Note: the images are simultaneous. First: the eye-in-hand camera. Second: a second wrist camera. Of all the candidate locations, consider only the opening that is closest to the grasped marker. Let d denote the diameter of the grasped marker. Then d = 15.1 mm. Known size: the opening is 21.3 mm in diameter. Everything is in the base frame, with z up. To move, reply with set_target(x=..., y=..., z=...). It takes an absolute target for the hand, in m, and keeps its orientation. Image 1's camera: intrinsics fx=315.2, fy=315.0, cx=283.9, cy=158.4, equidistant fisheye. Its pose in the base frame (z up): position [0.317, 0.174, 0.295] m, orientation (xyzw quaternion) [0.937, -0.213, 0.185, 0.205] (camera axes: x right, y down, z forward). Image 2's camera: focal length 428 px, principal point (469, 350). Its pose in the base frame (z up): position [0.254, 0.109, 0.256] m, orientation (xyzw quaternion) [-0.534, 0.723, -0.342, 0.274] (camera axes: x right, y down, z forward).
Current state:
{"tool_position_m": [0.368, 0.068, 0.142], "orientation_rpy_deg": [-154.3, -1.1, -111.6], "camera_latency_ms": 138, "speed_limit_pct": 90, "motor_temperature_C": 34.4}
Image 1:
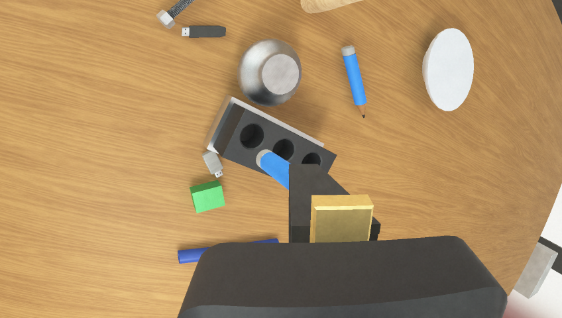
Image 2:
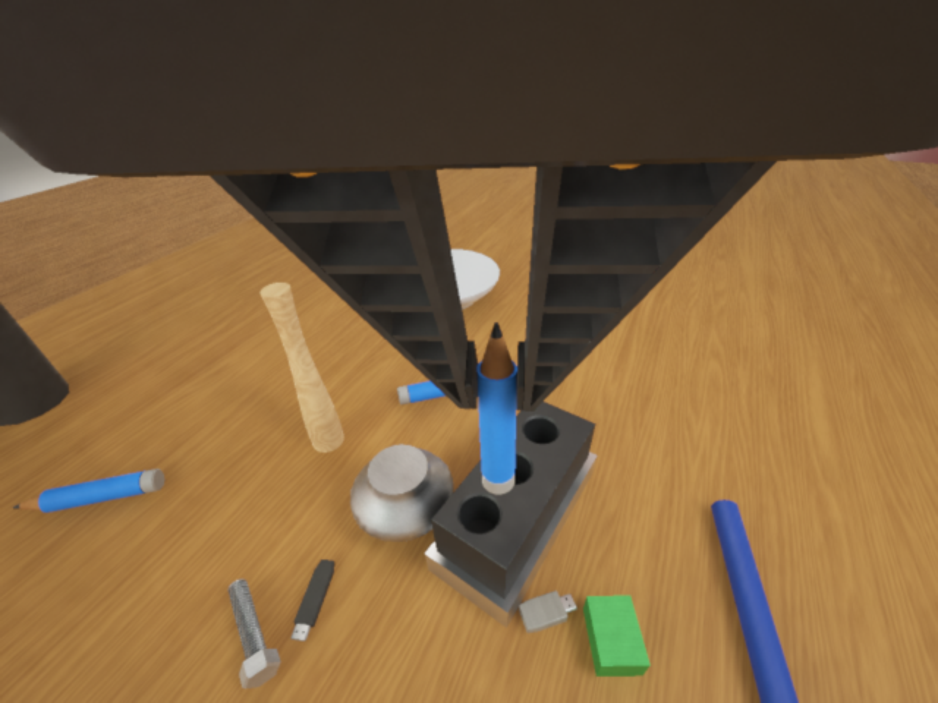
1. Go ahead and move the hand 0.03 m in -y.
set_target(x=0.368, y=0.038, z=0.142)
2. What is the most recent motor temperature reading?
34.4 C
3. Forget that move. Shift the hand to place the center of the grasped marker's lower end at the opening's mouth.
set_target(x=0.373, y=0.076, z=0.111)
